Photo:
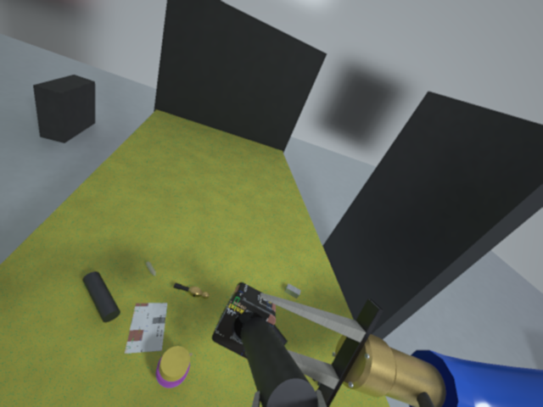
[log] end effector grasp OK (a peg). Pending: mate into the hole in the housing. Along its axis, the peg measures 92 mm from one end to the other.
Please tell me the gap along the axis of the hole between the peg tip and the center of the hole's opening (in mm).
7.9 mm

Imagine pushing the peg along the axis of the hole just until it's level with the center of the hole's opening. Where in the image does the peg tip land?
[256, 328]

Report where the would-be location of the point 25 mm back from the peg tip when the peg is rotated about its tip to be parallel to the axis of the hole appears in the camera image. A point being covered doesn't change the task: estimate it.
[253, 353]

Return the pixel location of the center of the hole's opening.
[248, 327]

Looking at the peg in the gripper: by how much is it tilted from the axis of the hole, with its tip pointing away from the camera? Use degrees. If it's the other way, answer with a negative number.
12

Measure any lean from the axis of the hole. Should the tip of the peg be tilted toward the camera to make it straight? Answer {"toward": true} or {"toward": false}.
{"toward": true}

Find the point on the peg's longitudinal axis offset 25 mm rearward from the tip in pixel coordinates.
[262, 346]

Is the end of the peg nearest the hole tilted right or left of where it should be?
left

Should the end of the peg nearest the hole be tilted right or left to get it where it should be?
right

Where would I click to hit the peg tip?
[256, 333]

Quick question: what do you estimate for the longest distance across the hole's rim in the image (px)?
31 px

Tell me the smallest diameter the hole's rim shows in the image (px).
30 px

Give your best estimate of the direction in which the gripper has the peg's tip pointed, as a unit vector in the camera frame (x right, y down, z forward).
[-0.25, 0.13, 0.96]

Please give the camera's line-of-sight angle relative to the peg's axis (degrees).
23 deg

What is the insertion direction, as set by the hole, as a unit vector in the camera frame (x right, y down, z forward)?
[0.01, -0.04, 1.00]

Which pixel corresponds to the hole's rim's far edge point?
[246, 342]

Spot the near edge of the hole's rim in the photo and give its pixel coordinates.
[251, 312]

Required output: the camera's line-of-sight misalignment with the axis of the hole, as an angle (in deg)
30 deg
